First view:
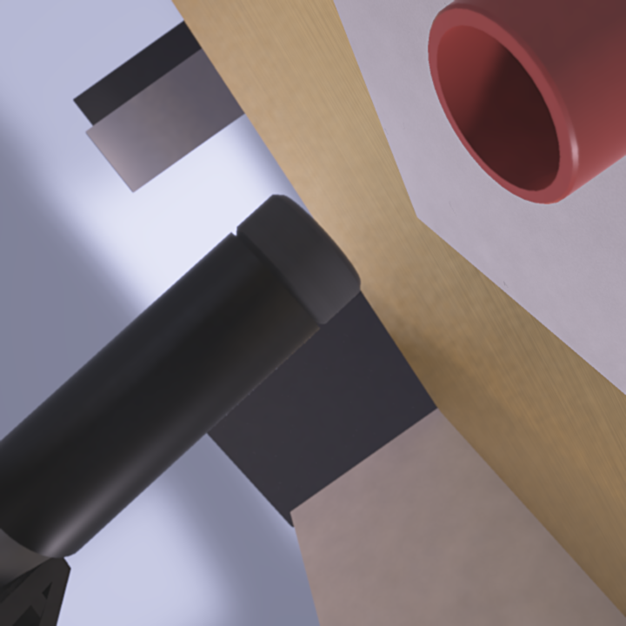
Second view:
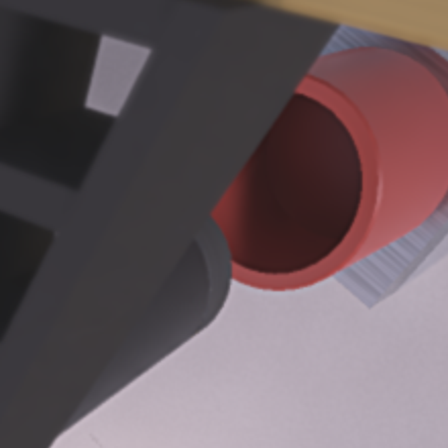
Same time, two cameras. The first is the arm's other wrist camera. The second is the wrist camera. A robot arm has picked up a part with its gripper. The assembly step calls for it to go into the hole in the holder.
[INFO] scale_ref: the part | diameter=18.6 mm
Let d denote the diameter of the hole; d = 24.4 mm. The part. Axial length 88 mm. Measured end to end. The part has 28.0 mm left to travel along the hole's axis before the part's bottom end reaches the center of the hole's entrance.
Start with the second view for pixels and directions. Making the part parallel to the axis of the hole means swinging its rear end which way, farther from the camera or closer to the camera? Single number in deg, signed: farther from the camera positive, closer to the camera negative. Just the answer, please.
7
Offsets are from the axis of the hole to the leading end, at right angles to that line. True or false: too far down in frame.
True
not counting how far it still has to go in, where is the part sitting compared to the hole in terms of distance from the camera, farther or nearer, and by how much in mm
farther, 3.4 mm
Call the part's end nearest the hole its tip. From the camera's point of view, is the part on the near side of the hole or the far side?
The far side.
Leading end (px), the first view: (321, 239)
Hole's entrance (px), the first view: (493, 113)
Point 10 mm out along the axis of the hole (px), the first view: (431, 157)
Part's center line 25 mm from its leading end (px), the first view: (191, 357)
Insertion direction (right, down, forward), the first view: [0.82, -0.58, -0.01]
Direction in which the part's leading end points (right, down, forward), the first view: [0.74, -0.68, 0.04]
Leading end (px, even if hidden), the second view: (160, 267)
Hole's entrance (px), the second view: (273, 184)
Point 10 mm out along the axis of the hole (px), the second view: (239, 198)
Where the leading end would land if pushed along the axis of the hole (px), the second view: (261, 222)
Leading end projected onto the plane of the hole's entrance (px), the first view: (480, 126)
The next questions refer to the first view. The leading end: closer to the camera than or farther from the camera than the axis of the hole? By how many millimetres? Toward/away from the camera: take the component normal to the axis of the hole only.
5.3 mm farther
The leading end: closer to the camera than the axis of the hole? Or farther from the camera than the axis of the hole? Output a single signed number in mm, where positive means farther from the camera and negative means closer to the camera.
5.3
